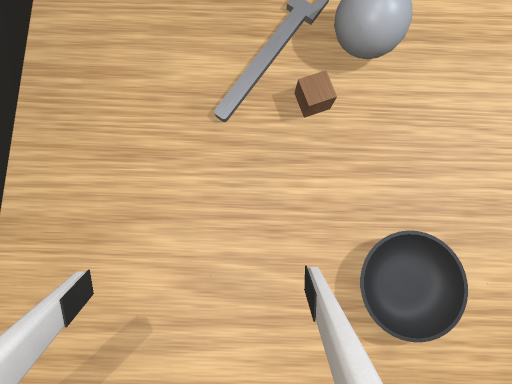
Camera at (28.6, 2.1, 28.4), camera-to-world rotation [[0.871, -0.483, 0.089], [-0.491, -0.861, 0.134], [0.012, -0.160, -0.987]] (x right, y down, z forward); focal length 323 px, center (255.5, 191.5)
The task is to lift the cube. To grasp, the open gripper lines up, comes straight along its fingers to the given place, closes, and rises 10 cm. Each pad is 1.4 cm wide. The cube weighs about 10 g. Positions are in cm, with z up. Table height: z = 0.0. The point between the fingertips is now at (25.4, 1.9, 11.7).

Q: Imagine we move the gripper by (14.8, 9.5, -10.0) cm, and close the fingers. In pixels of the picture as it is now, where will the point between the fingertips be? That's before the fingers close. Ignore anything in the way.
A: (315, 86)

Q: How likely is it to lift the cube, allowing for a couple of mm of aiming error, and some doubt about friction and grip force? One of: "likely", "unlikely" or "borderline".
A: likely

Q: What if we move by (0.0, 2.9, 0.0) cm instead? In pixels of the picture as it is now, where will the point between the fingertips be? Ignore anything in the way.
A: (172, 229)

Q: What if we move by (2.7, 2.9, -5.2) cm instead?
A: (226, 213)

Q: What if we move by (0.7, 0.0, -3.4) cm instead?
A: (217, 268)

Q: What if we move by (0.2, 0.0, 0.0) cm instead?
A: (202, 277)

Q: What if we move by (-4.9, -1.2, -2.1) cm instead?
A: (135, 339)

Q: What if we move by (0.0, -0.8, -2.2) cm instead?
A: (212, 288)

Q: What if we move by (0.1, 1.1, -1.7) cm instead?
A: (195, 257)
